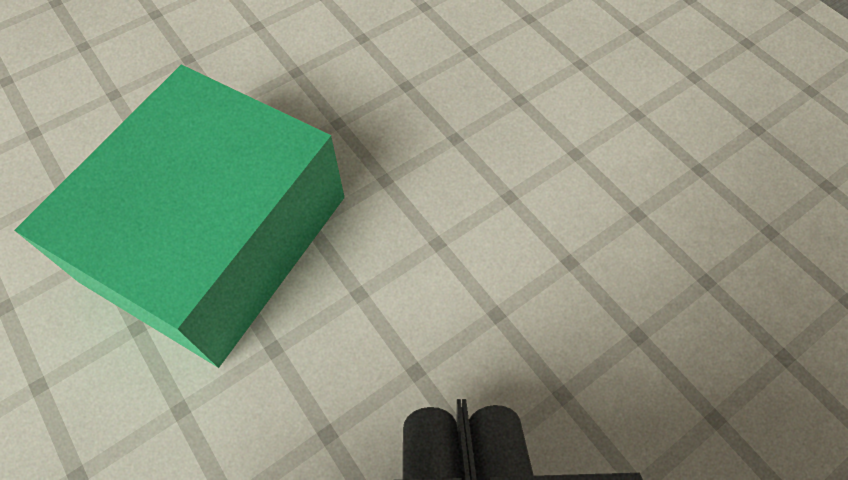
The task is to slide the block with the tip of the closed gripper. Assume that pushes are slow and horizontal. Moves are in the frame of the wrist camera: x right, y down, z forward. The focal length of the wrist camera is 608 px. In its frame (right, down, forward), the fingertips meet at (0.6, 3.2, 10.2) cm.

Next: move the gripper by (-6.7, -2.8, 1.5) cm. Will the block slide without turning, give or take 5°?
No.

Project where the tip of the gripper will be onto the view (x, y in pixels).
(107, 259)
